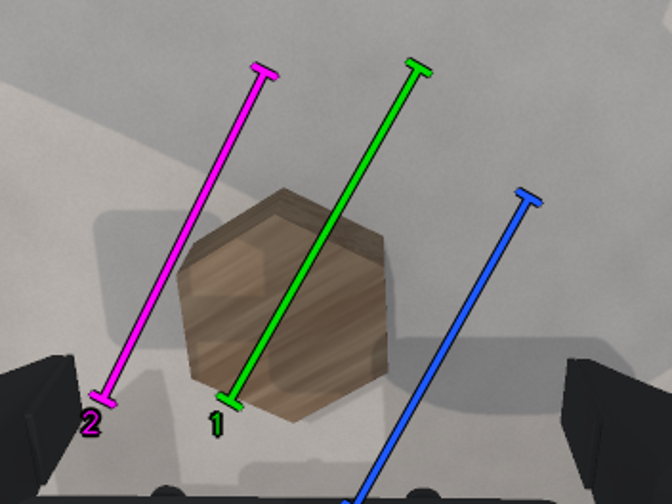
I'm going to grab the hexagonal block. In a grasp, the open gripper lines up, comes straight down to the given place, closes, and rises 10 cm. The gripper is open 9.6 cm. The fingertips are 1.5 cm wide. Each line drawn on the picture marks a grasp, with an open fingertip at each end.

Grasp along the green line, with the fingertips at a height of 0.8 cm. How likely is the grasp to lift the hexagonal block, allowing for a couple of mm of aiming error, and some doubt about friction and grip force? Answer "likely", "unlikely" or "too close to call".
likely
